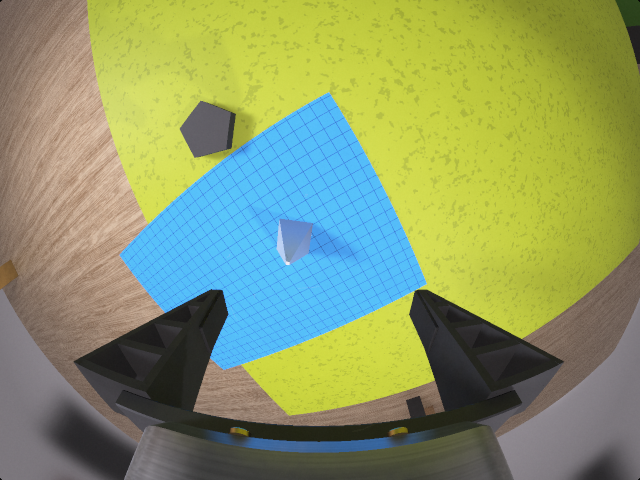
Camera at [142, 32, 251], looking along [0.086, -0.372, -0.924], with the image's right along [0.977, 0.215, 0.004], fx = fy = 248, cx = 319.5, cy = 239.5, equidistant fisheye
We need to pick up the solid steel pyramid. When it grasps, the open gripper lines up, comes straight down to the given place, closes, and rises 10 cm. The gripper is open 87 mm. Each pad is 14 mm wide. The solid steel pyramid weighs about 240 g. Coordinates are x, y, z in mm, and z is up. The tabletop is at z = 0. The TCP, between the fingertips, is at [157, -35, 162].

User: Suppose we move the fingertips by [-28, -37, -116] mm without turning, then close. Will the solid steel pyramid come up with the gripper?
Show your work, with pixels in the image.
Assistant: Open fingertips: [236, 253] and [327, 254]
Their height above the table: 46 mm
Way in: clear.
The fingers overlap it by 17 mm from their tips.
Width at the pads: 12 mm
Once gripped, the pads press on it about 15° from head-on.
Weight: about 240 g
Center of mass: [292, 242], 0 mm horizontally from the middle of where it's gripped
The pads can hold that.
Answer: Yes.

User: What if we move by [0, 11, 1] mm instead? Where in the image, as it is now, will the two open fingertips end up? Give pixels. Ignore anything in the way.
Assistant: [224, 283] and [421, 283]

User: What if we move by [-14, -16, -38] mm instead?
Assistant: [224, 281] and [362, 282]

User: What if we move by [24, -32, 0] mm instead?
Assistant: [268, 356] and [424, 351]

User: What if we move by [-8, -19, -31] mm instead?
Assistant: [228, 293] and [372, 295]
